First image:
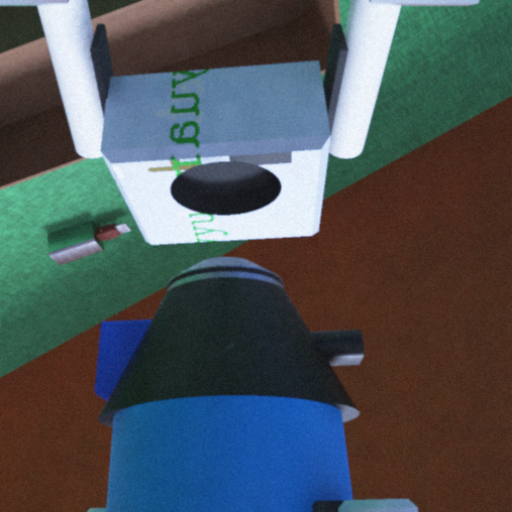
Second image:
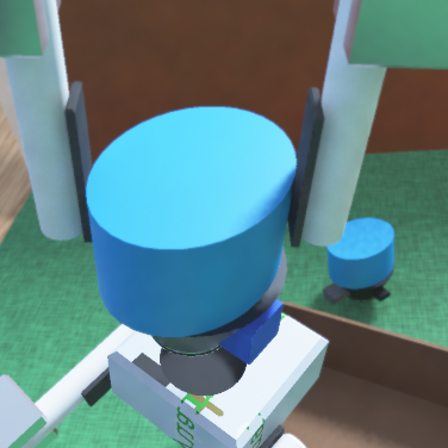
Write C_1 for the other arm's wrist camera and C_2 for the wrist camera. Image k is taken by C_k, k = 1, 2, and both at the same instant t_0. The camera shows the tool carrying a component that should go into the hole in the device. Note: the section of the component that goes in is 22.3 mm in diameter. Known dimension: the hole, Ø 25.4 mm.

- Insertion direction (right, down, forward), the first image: [-0.02, -0.84, 0.55]

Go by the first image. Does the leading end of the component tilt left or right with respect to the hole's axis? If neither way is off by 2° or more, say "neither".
neither
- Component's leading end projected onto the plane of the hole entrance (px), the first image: (222, 176)
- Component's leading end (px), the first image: (224, 268)
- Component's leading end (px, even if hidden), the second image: (190, 328)
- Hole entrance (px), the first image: (225, 190)
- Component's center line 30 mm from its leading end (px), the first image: (229, 439)
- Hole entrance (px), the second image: (203, 356)
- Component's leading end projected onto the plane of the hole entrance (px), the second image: (189, 372)
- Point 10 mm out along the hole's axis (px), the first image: (227, 230)
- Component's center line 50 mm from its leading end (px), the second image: (194, 183)

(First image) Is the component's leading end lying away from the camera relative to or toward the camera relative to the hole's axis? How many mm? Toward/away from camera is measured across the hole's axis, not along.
Toward, 6 mm

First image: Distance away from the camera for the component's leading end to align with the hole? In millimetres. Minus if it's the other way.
6

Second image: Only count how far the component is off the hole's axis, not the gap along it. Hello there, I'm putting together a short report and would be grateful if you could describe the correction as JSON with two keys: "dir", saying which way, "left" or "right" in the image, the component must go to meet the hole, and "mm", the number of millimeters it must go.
{"dir": "right", "mm": 4}

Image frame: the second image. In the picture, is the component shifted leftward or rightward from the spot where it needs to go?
It's shifted leftward.
